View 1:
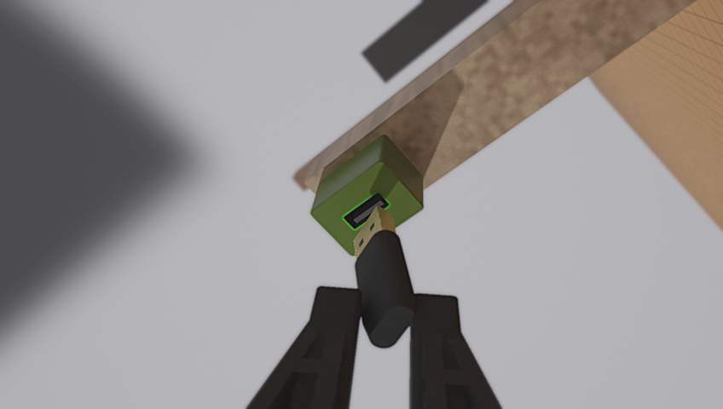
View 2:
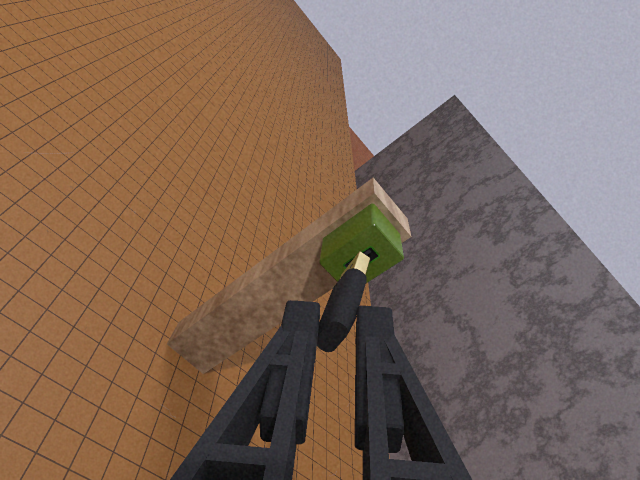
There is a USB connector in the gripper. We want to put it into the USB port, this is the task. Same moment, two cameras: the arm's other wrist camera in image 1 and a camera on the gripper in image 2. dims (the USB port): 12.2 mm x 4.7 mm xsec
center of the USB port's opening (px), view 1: (366, 211)
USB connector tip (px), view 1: (372, 226)
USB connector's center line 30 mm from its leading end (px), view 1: (386, 299)
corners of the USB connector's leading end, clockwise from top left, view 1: (376, 205), (391, 212), (367, 247), (352, 240)
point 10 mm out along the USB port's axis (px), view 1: (363, 230)
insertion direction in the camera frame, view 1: [0.08, -0.48, 0.88]
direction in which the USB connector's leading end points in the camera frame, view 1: [-0.09, -0.49, 0.87]
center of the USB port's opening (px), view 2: (361, 260)
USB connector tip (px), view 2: (355, 266)
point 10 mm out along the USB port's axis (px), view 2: (361, 275)
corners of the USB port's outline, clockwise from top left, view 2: (343, 265), (370, 246), (378, 256), (352, 273)
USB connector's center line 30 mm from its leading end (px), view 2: (338, 317)
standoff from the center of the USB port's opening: 5.9 mm
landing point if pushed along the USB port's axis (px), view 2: (355, 257)
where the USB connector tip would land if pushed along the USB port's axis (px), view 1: (373, 215)
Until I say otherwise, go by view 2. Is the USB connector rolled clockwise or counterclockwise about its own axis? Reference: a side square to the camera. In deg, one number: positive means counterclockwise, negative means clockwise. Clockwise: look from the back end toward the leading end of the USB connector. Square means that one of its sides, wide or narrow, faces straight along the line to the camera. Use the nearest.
-17
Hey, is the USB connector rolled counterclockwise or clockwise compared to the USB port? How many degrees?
counterclockwise, 19°
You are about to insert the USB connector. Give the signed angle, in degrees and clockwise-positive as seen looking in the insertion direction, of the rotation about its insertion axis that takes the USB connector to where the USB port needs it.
+19°
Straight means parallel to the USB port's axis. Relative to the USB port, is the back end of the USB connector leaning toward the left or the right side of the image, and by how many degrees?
Toward the left side, 9 degrees
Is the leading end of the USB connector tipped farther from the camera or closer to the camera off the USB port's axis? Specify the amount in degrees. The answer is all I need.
farther, 1°
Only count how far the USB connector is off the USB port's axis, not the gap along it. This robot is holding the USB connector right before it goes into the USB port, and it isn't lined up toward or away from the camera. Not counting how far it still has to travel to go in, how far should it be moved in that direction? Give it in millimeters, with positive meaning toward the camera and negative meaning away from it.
-1.2 mm
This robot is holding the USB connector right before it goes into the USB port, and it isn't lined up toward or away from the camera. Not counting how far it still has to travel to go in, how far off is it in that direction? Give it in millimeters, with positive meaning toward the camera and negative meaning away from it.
+1.2 mm
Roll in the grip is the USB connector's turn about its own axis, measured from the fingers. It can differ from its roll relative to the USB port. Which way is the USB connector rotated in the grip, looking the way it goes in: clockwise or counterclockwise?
clockwise
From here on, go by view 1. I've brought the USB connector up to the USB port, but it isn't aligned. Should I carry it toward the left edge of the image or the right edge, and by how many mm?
The left edge, 2.1 mm
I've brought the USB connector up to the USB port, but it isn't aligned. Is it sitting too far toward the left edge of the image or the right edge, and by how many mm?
The right edge, 2.1 mm
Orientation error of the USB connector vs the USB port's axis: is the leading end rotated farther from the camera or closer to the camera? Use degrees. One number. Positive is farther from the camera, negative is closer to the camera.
0
